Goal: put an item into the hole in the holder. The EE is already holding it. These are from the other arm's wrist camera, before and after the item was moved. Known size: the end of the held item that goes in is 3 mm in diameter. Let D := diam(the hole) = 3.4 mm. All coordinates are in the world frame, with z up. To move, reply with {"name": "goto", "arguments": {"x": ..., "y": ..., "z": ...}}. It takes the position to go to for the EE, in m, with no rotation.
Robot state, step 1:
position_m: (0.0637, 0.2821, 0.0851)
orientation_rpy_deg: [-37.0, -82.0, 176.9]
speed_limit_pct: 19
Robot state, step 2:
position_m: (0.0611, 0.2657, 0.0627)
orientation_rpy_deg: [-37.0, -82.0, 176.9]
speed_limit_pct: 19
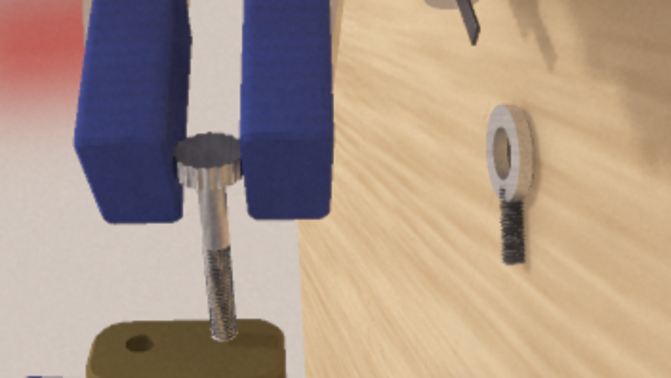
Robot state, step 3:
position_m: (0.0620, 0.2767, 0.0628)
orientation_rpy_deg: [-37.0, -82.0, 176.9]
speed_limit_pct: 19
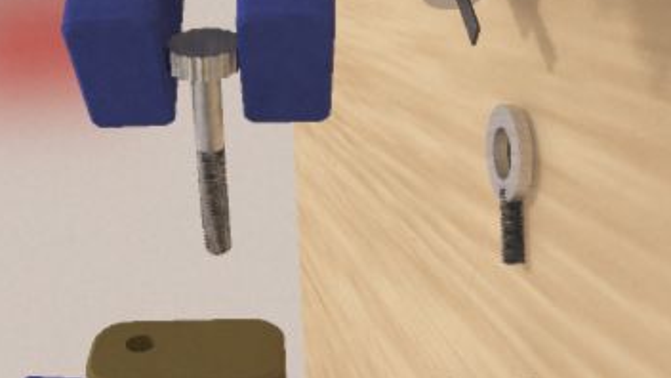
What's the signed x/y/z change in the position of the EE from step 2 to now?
(0.0009, 0.0110, 0.0001)
